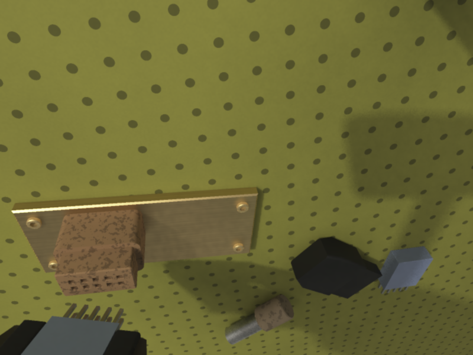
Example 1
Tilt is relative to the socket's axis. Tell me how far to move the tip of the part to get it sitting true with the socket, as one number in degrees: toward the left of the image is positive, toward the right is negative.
18°
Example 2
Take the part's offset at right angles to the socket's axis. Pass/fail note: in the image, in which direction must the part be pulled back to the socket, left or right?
Left
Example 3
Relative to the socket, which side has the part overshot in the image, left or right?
Right
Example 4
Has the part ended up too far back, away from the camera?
Yes
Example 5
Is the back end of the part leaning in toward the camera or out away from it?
toward
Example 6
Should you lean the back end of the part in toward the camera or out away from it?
away
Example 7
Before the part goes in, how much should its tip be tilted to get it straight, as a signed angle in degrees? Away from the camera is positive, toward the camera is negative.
-19°
